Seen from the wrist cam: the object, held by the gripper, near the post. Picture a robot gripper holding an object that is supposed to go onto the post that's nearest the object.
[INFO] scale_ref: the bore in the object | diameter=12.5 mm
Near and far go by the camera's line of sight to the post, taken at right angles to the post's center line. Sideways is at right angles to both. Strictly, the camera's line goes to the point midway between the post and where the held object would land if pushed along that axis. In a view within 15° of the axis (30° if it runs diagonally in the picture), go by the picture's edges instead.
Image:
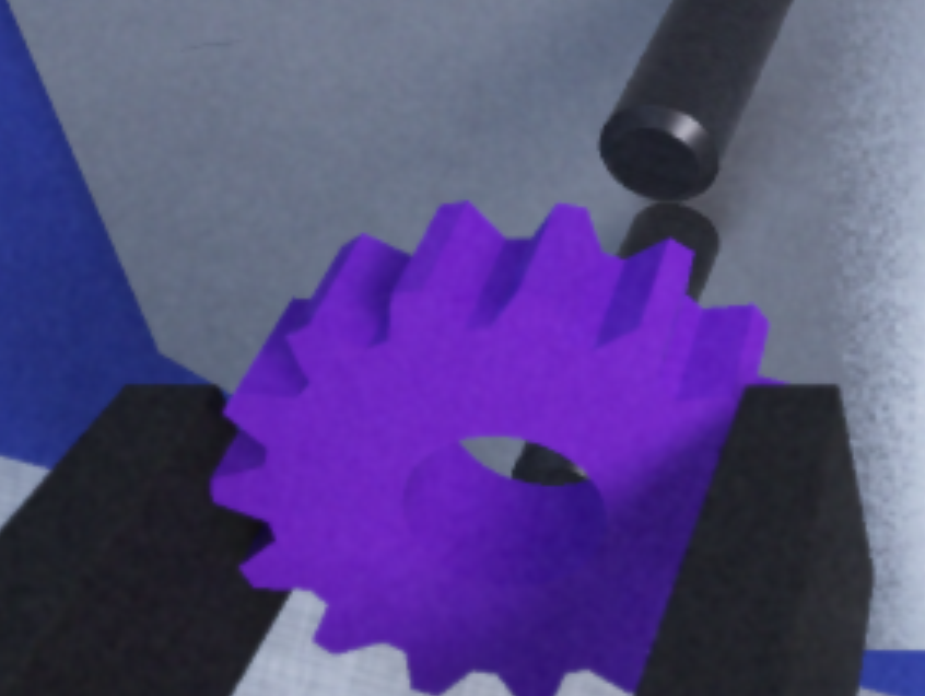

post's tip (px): [654, 163]
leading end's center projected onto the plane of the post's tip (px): [660, 171]
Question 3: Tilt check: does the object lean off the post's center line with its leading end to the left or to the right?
left
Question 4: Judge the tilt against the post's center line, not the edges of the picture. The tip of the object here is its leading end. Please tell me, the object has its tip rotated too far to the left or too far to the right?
Too far to the left.
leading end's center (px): [543, 415]
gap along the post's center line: 2.91 cm
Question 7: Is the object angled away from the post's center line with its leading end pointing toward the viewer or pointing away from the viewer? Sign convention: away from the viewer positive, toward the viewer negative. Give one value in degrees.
7
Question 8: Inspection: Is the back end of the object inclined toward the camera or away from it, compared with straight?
The back end is inclined 7° toward the camera.
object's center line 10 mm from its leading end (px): [506, 511]
